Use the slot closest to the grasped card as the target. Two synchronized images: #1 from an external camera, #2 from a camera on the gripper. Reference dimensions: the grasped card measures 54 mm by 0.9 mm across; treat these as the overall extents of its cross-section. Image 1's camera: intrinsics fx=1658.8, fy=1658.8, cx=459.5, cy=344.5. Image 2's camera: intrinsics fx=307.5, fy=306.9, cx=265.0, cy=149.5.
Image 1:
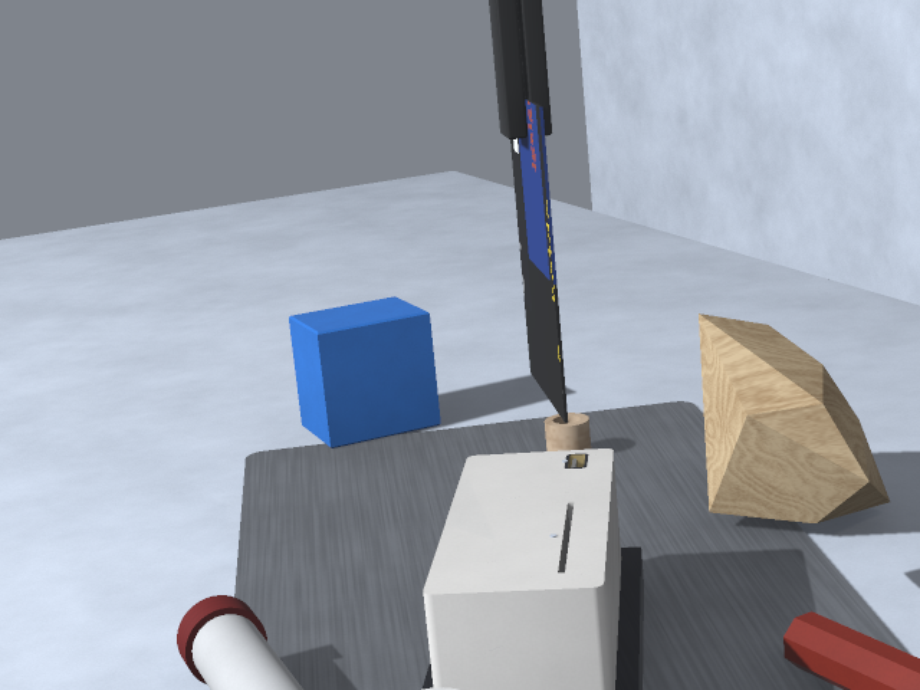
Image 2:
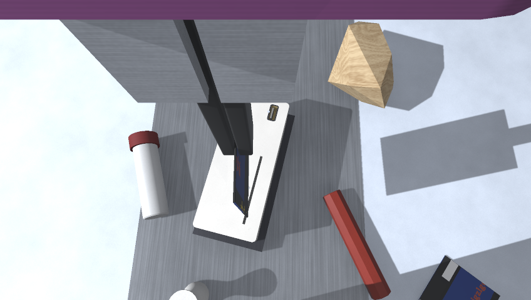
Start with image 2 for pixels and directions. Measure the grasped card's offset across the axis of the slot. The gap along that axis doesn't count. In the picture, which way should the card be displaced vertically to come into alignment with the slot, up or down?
Down
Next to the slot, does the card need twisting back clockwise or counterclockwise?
clockwise
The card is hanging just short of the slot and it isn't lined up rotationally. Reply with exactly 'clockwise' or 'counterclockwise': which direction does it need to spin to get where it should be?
clockwise
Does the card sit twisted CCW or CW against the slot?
It sits twisted 14° CCW.
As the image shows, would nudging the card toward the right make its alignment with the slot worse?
No
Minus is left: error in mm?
-1.4 mm
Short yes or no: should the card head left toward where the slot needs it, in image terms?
No
